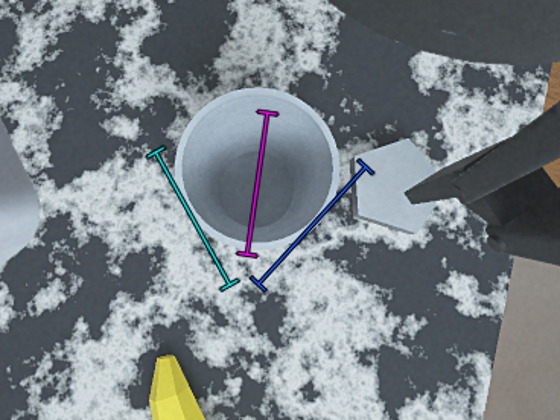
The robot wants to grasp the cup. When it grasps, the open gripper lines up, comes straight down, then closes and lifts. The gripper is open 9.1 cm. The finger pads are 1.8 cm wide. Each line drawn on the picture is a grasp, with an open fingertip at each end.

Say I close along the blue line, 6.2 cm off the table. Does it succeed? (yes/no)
no
